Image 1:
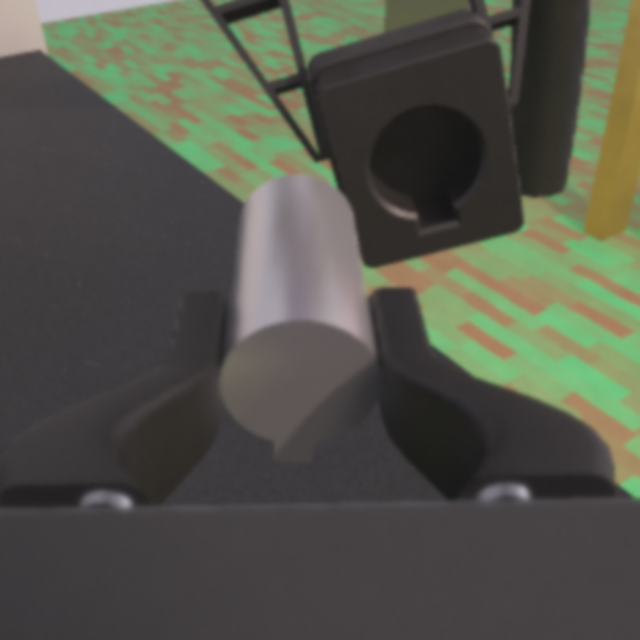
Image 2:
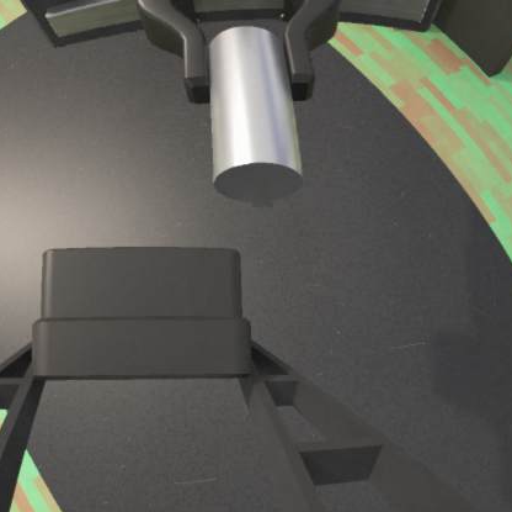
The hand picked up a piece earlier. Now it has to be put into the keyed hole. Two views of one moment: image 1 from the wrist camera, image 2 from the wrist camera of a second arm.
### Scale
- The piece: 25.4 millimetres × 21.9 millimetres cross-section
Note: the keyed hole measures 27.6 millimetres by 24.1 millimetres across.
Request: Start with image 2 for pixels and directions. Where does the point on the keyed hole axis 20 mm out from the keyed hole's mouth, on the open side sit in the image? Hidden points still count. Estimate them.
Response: (141, 196)
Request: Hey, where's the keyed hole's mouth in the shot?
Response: (141, 274)
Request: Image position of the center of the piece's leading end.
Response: (258, 183)
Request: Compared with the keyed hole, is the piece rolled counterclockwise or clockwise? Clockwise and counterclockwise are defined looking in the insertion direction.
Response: clockwise
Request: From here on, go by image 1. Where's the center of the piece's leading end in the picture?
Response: (296, 227)
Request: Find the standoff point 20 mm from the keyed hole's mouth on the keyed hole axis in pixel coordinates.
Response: (444, 203)
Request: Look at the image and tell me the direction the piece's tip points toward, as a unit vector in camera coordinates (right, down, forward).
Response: [0.01, -0.53, 0.85]
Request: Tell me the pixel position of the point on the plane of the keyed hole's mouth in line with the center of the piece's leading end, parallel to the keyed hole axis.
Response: (294, 180)
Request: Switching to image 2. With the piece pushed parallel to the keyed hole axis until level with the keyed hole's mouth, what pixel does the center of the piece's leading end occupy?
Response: (264, 272)
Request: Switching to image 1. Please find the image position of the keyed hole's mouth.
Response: (426, 164)
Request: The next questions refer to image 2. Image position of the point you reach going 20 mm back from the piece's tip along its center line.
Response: (253, 119)
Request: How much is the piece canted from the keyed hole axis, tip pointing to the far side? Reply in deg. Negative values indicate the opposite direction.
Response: -1
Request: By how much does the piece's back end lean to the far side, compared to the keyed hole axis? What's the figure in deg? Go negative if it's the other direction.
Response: +1
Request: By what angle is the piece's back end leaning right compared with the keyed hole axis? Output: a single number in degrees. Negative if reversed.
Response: +1
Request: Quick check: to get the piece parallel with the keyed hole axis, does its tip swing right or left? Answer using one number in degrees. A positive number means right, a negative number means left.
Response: +1
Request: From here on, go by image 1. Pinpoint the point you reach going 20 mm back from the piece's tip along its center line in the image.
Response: (297, 283)
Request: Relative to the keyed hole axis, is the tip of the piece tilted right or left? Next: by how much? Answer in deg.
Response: 1° right
